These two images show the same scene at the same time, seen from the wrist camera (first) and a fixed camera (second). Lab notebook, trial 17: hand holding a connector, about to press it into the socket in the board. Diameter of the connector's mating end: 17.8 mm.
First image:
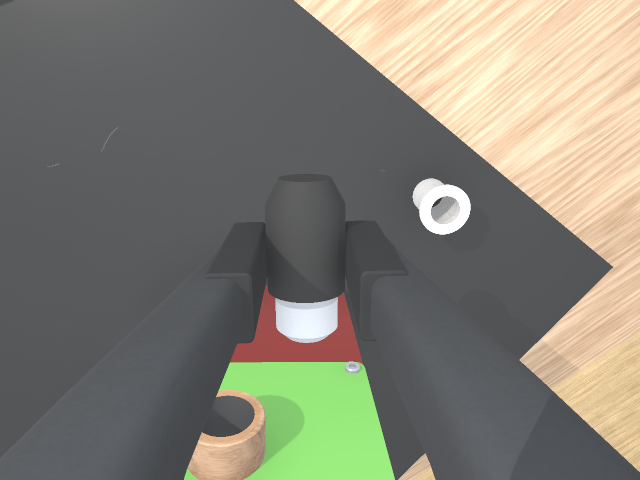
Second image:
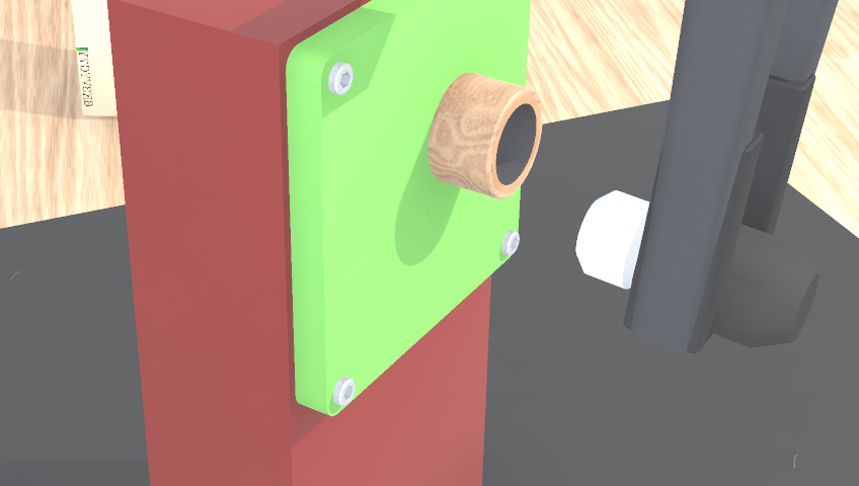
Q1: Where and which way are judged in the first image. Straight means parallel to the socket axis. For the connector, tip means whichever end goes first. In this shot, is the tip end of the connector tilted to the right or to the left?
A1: It's tilted to the right.

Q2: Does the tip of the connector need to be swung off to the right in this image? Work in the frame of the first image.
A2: No.

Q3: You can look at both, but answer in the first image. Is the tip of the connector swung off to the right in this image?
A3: Yes.

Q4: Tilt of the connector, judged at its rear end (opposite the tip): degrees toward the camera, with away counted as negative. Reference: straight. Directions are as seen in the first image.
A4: -5°

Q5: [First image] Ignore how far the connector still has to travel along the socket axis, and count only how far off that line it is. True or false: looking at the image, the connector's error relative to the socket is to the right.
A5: True

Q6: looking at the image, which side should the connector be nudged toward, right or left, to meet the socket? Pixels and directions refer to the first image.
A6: left

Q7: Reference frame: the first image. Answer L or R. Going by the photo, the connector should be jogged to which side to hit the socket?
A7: L
